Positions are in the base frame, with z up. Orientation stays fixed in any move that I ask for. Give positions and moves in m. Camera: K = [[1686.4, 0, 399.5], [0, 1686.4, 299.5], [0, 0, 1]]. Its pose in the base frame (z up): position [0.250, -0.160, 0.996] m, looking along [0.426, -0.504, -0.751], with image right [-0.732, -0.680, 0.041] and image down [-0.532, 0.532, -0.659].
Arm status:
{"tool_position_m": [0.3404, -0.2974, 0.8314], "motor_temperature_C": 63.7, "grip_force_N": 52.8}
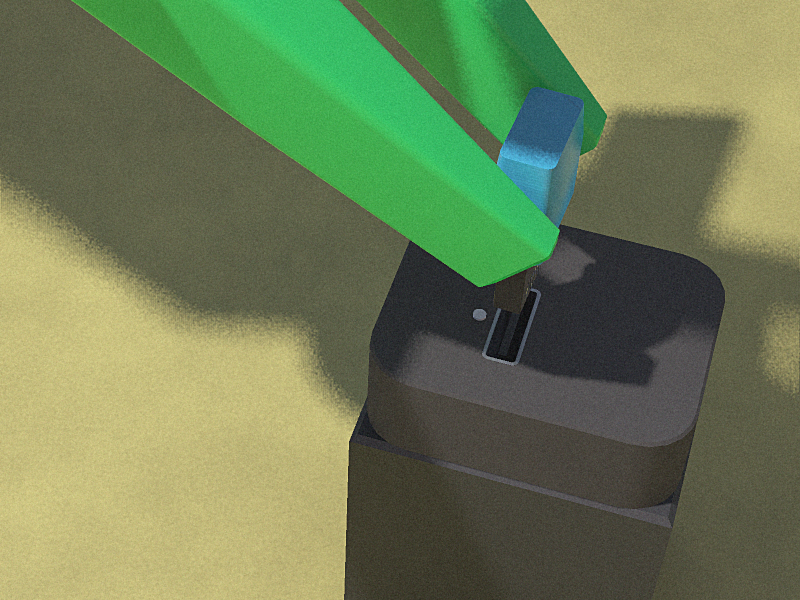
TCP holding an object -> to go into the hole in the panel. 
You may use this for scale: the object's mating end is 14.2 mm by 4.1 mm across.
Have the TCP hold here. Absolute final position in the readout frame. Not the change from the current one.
[0.3404, -0.2974, 0.8314]
